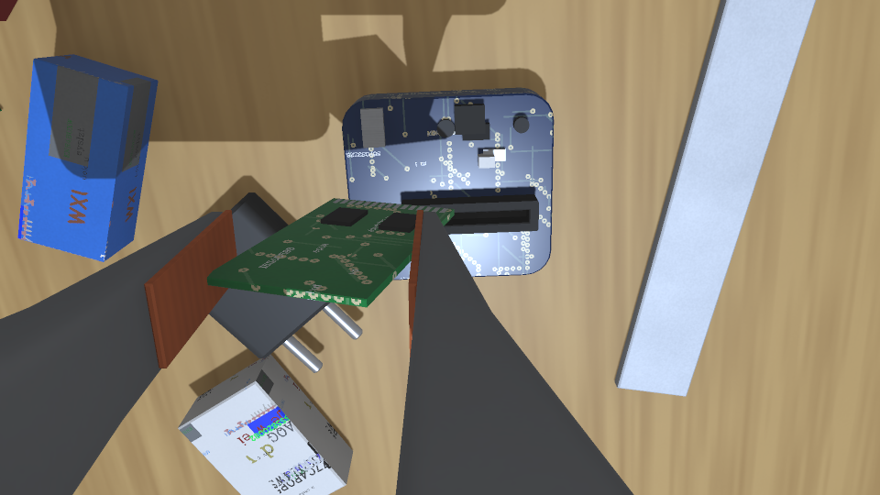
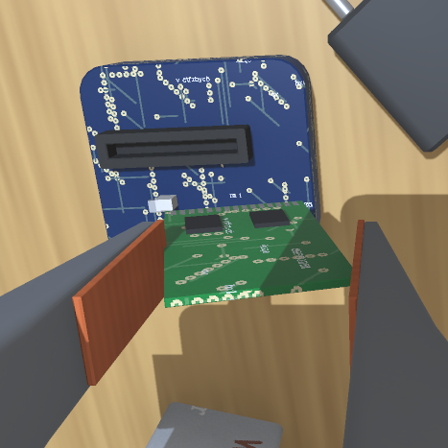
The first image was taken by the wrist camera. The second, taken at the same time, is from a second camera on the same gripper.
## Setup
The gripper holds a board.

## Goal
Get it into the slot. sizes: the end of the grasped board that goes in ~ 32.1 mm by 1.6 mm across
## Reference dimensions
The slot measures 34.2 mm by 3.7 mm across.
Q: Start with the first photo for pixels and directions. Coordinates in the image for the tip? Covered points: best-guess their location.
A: (392, 206)

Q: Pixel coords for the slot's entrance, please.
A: (469, 218)

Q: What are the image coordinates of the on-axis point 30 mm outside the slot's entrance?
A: (475, 256)

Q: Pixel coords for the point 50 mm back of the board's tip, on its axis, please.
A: (291, 284)

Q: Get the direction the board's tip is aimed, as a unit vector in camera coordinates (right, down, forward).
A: [0.30, -0.34, 0.89]

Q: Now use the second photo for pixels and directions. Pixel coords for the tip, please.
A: (235, 208)

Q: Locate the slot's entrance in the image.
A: (171, 149)

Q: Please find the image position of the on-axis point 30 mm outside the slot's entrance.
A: (131, 175)

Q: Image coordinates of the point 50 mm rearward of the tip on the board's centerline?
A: (263, 284)

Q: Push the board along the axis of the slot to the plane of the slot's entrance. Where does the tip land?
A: (252, 186)

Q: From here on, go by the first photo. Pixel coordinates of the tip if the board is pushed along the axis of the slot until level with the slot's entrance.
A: (398, 184)

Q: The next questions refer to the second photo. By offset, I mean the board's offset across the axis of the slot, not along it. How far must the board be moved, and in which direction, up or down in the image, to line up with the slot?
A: 10.1 mm up

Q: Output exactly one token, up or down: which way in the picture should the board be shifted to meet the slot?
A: up

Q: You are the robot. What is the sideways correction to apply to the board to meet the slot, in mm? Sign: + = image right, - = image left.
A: -20.4 mm

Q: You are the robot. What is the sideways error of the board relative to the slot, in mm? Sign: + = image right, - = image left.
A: +20.4 mm

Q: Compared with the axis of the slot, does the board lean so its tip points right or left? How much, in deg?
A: left, 17°

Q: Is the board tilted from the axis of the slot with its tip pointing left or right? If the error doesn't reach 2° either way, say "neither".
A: left

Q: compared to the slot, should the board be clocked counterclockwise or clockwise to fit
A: counterclockwise

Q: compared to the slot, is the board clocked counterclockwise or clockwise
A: clockwise

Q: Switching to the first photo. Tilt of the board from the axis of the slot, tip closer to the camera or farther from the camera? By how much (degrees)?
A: closer, 1°
